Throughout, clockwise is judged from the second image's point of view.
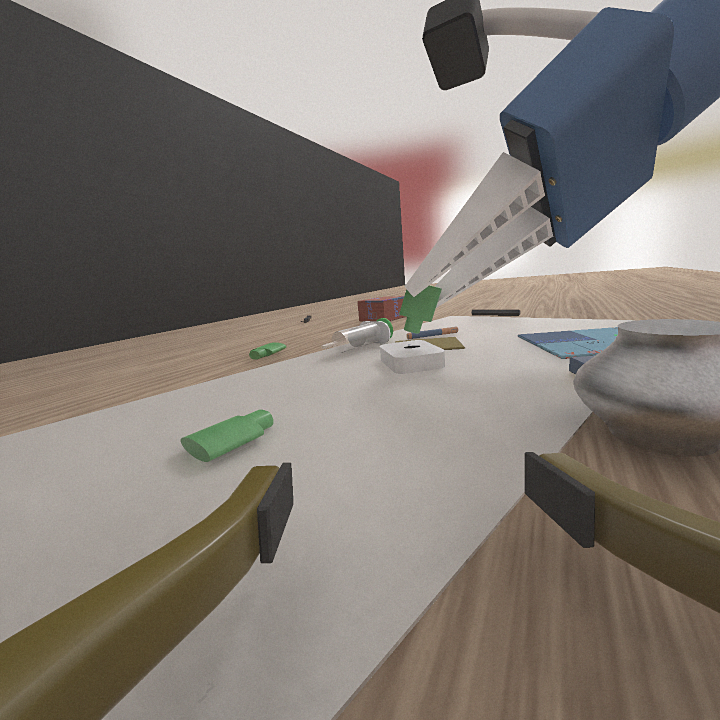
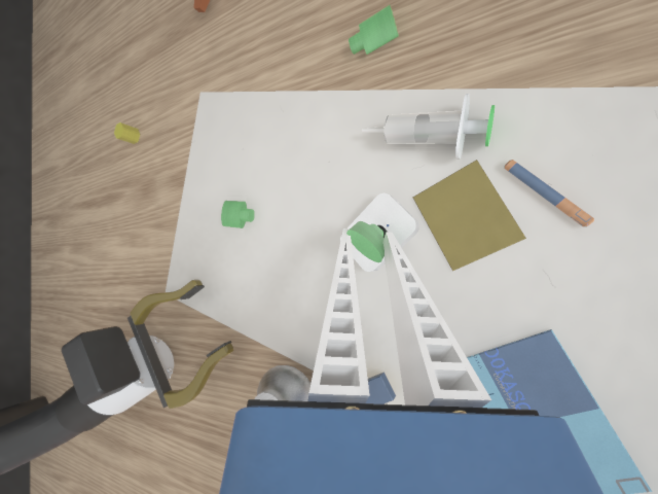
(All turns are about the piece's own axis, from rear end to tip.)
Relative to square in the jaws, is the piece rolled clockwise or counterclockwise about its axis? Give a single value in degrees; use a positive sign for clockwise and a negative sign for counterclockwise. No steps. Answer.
+34
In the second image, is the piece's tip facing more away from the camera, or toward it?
Away
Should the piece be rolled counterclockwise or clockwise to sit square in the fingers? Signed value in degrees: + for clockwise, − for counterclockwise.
-34
